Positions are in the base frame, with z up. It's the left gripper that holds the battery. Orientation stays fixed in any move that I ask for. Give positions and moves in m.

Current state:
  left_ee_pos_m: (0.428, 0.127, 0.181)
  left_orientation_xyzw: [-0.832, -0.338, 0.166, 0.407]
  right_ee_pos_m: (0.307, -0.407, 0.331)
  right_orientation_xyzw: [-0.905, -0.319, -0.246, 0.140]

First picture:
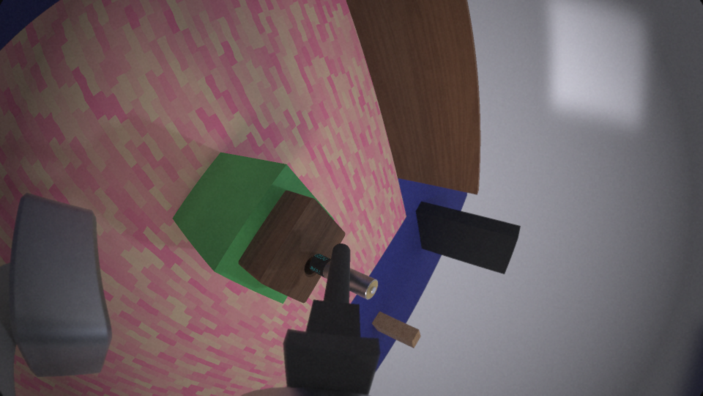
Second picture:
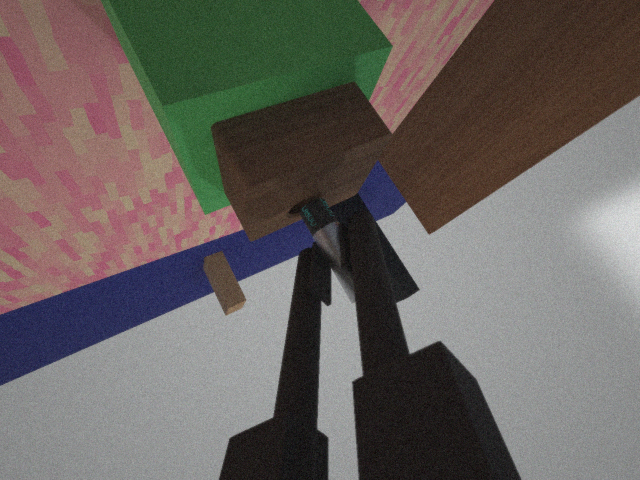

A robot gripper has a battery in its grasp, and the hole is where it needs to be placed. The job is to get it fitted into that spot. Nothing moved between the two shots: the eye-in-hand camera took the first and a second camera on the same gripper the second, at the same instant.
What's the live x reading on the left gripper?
0.428 m
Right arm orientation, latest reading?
[-0.905, -0.319, -0.246, 0.140]
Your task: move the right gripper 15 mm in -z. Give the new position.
(0.307, -0.407, 0.316)
